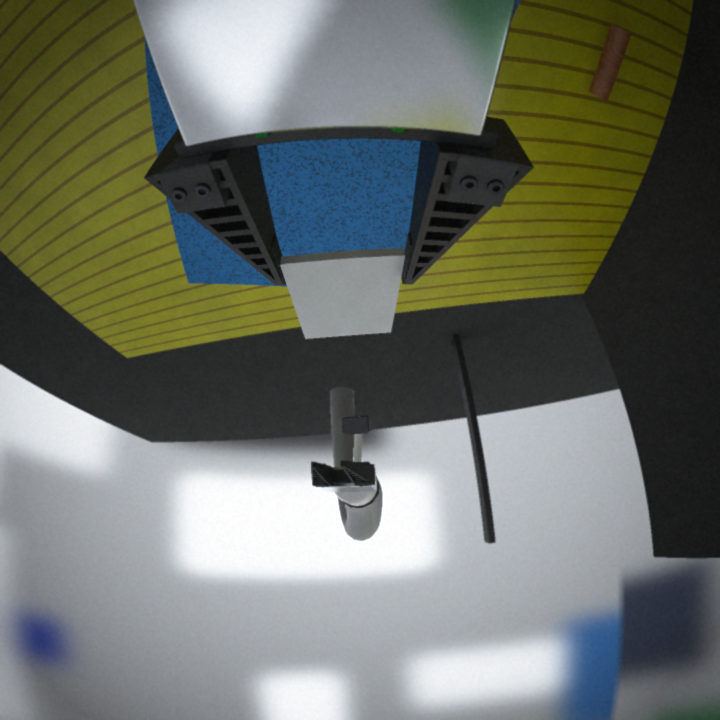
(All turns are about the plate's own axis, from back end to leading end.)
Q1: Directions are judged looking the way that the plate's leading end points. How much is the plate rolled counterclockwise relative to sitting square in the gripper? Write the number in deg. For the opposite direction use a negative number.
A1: 5
